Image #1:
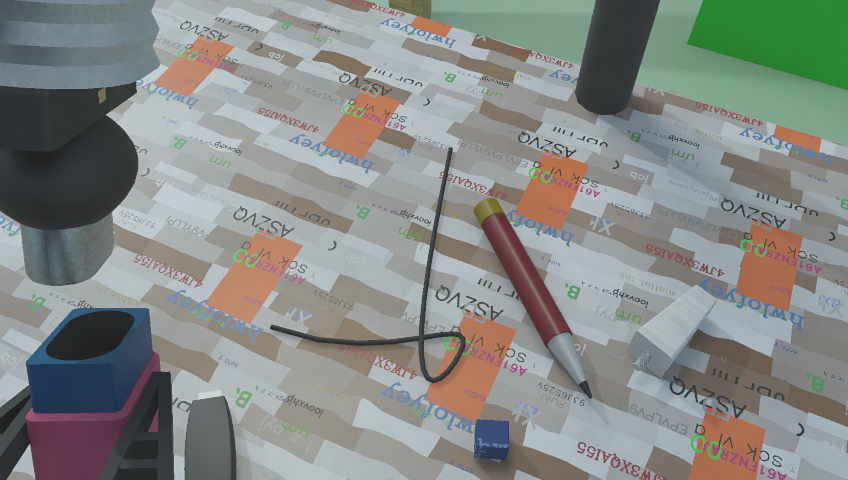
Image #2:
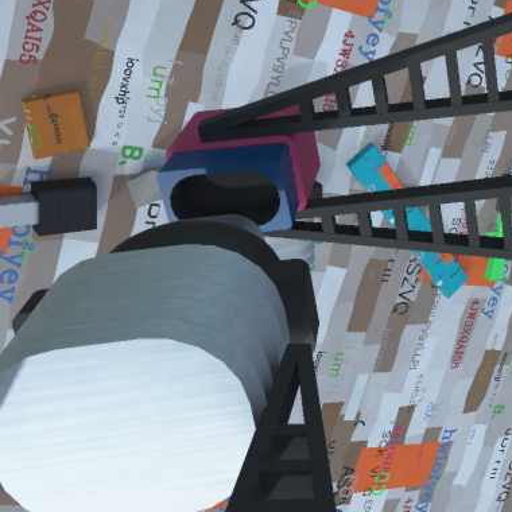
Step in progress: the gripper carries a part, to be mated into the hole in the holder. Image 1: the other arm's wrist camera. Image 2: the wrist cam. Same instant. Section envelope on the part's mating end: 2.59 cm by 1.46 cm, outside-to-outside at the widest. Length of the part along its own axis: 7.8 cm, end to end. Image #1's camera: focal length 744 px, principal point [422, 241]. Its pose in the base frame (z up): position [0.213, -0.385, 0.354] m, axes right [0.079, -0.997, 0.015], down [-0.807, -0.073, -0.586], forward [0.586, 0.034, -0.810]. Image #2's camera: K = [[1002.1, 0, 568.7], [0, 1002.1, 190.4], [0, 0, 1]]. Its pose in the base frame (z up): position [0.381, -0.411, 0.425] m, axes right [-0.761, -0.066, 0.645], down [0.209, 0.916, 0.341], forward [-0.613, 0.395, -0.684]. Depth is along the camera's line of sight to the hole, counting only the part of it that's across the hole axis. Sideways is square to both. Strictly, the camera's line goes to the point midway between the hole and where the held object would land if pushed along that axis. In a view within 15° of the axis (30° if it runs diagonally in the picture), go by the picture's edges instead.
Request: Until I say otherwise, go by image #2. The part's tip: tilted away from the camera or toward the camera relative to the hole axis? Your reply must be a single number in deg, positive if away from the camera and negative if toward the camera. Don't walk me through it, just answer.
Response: 5
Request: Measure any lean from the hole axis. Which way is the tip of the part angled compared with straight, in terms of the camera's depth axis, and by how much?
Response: Away from the camera, 5°
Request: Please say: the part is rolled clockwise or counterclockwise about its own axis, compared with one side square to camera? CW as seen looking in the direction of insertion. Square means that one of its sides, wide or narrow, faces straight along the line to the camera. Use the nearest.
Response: counterclockwise
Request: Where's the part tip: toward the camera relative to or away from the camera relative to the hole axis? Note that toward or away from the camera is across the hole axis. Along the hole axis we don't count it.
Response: away
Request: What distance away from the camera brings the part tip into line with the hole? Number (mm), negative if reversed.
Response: -2
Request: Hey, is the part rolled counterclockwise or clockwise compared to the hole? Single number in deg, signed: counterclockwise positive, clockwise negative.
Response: -1
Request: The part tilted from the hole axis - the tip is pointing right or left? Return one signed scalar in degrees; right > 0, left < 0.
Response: -1
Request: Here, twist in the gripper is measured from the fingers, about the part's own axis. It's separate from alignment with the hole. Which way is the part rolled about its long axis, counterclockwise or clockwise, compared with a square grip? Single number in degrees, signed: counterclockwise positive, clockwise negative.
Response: 5
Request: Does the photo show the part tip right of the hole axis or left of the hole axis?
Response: right
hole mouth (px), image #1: [92, 333]
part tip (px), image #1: [72, 262]
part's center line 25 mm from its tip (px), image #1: [63, 156]
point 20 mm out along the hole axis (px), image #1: [83, 254]
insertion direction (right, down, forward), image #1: [-0.04, 0.95, 0.31]
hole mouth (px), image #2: [225, 201]
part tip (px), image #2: [209, 243]
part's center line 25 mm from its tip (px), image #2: [188, 291]
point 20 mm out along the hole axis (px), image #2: [205, 237]
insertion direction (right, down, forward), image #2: [-0.08, -0.42, 0.90]
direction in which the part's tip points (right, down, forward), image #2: [-0.15, -0.36, 0.92]
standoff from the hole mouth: 18 mm
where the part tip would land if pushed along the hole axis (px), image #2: [227, 210]
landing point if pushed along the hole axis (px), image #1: [80, 333]
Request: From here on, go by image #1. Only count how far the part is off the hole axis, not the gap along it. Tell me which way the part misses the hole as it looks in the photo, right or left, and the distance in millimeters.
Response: Left, 2 millimeters
